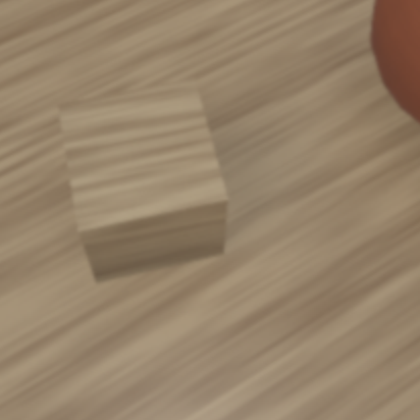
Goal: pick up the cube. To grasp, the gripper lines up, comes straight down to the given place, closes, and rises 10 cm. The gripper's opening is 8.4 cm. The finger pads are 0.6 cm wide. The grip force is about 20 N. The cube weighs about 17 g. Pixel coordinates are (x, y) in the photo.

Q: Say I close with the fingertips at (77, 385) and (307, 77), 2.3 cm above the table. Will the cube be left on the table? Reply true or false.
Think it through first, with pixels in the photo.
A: Way in: clear.
The fingers overlap it by 0.8 cm from their tips.
They meet a corner or a slope.
That's too steep for friction to hold.
Answer: true
